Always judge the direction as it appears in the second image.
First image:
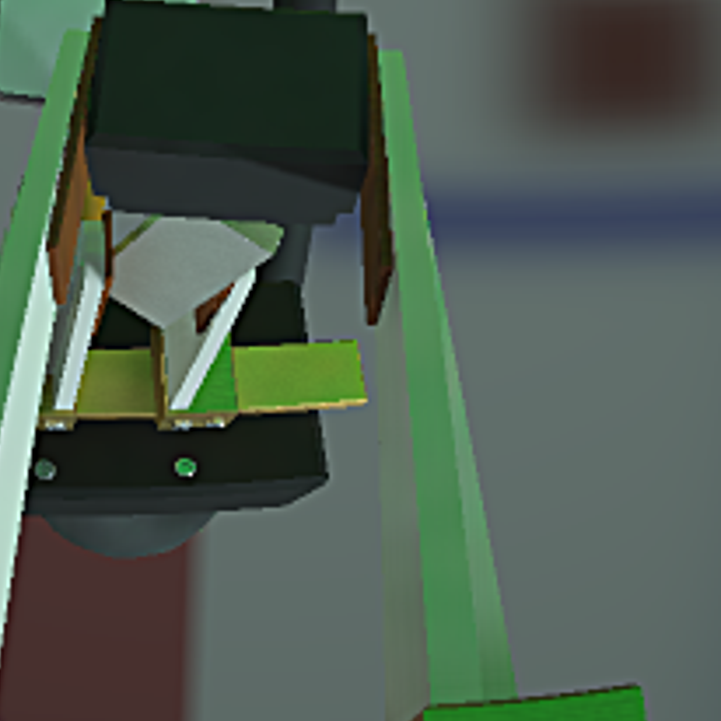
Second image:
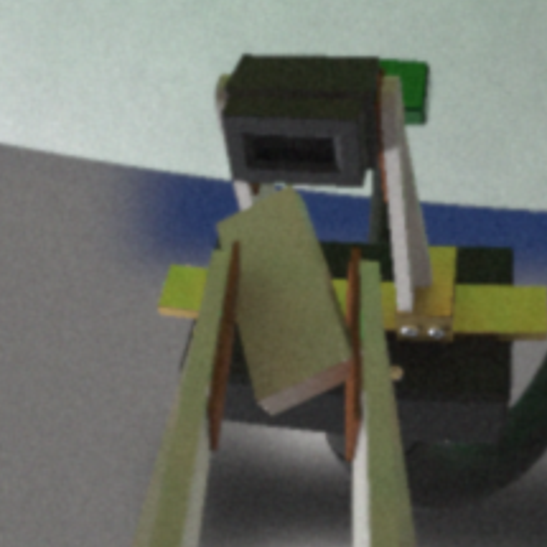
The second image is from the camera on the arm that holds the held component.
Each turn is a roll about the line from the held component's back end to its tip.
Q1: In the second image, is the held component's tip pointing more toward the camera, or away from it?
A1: away
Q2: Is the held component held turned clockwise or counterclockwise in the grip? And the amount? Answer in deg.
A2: counterclockwise, 31 degrees
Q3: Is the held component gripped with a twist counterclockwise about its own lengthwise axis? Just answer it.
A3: yes
